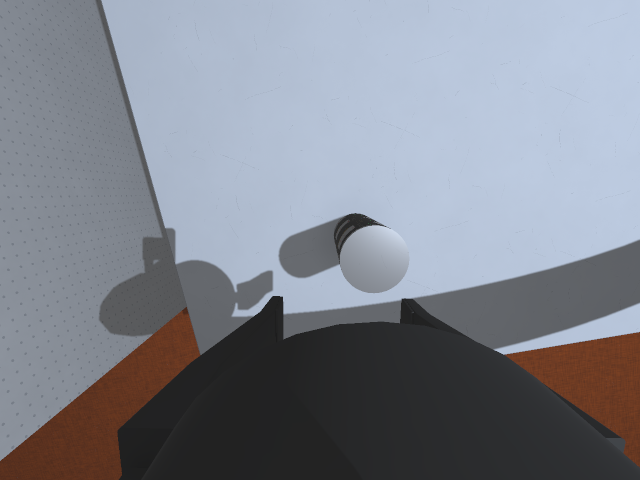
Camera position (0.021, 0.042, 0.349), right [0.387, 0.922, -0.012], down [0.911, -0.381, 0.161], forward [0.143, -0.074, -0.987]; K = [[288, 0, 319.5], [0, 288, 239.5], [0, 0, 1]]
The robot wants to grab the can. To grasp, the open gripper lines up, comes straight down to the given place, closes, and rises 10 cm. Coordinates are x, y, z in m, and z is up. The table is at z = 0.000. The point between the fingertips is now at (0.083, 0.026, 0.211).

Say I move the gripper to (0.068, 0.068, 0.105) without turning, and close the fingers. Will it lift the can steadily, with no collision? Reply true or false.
true

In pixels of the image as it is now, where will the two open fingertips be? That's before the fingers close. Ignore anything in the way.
(338, 231) and (407, 232)

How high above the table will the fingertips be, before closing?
0.105 m
